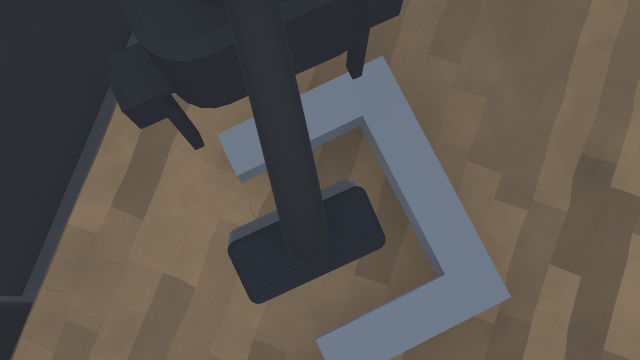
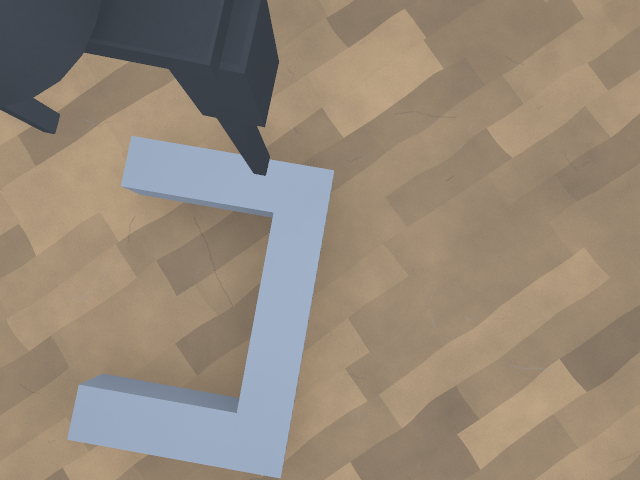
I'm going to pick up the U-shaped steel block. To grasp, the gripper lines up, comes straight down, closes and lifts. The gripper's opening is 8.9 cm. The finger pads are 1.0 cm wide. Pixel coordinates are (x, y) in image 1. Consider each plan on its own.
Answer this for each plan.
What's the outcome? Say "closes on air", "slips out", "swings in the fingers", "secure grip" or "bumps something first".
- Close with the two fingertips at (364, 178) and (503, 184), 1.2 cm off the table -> slips out
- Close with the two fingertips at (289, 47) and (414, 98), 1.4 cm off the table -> slips out
